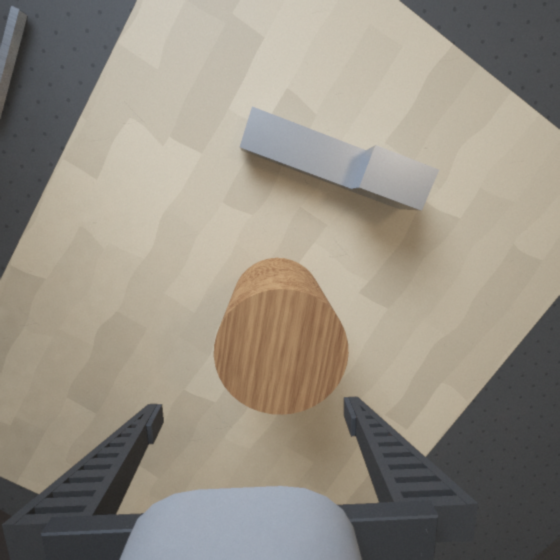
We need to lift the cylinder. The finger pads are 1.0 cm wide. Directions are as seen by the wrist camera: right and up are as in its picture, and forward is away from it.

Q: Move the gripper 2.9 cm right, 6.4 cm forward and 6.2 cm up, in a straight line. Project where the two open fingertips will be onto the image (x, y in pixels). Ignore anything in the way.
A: (238, 284) and (368, 280)

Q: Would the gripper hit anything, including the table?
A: Yes

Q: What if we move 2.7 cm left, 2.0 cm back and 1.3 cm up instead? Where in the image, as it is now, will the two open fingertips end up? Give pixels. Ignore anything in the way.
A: (85, 399) and (290, 392)

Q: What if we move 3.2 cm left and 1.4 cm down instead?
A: (97, 441) and (277, 434)
